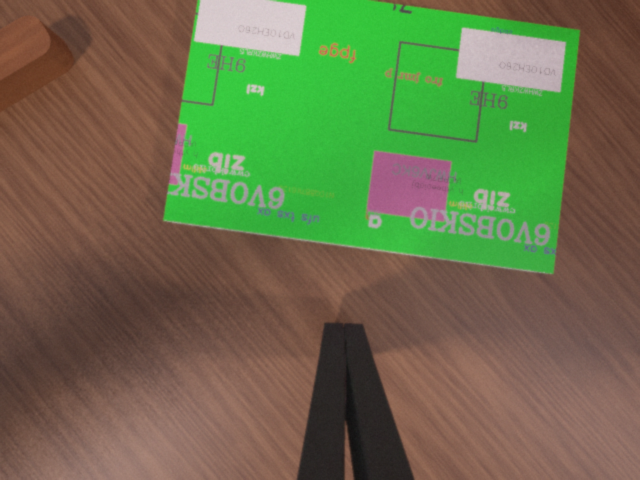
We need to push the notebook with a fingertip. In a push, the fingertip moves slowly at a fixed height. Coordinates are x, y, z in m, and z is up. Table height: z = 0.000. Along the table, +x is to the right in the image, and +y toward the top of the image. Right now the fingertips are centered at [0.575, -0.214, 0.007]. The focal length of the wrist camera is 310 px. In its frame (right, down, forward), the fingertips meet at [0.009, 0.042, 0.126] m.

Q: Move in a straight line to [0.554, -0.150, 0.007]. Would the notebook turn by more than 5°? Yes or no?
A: Yes

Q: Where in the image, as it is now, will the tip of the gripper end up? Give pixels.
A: [290, 185]

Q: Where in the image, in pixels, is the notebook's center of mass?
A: [372, 130]

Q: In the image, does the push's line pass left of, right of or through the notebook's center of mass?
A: Left of it
